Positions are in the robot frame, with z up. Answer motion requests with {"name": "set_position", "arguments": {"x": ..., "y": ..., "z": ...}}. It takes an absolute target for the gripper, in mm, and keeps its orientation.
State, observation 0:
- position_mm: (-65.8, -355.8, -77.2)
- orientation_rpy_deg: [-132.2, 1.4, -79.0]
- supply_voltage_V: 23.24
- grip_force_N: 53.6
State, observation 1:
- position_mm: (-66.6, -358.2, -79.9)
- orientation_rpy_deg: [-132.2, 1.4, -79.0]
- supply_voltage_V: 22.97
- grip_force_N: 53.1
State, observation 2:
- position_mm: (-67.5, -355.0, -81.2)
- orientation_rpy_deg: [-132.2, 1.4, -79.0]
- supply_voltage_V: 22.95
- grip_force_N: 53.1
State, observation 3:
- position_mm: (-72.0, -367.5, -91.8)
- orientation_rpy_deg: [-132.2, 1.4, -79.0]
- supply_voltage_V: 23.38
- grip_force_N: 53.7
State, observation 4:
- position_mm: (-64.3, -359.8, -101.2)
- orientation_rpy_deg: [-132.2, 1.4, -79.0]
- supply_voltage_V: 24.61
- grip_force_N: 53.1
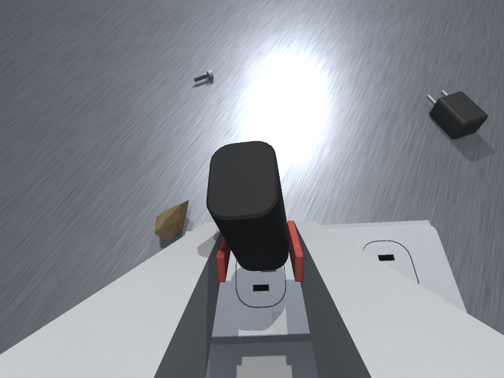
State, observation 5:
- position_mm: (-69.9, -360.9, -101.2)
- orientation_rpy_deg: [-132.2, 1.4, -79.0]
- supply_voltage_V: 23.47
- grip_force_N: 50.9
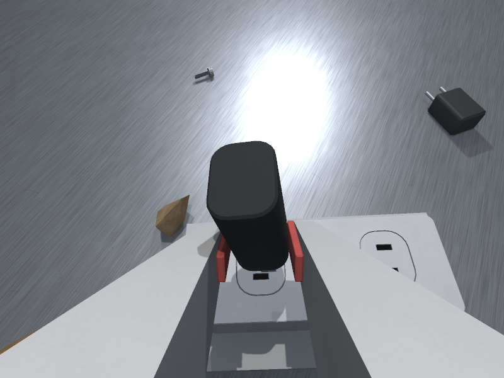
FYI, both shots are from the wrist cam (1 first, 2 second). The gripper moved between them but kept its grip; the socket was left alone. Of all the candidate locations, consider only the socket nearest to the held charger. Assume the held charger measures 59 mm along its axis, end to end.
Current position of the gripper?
(-69.9, -360.9, -101.2)
